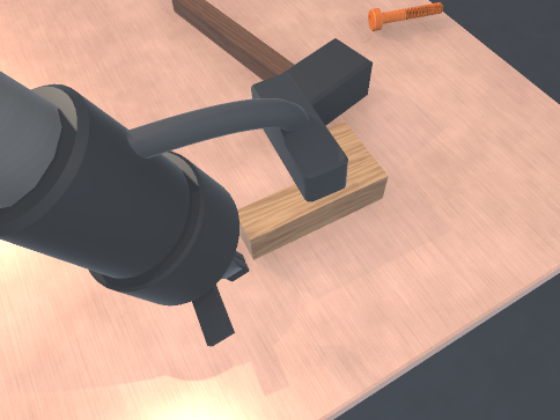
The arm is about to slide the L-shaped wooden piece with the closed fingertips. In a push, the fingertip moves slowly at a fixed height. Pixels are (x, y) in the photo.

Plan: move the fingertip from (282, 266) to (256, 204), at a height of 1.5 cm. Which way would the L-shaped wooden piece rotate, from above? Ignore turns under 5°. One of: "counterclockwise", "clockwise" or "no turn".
clockwise
